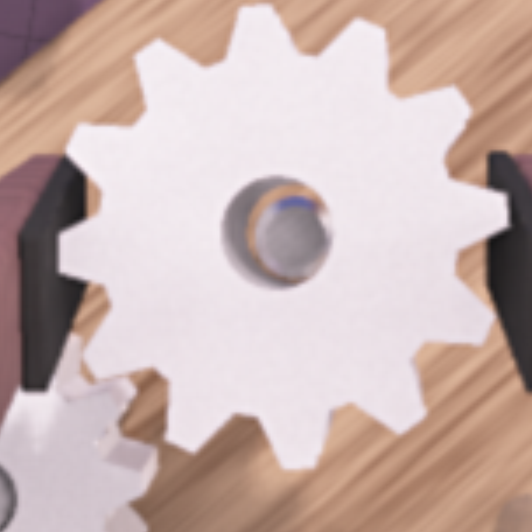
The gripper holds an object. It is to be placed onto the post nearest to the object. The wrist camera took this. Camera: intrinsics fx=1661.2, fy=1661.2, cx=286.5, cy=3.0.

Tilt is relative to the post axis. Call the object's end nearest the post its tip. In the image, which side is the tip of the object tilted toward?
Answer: Right
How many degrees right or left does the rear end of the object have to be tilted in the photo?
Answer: 4.3° right.
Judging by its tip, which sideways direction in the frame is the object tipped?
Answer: Right
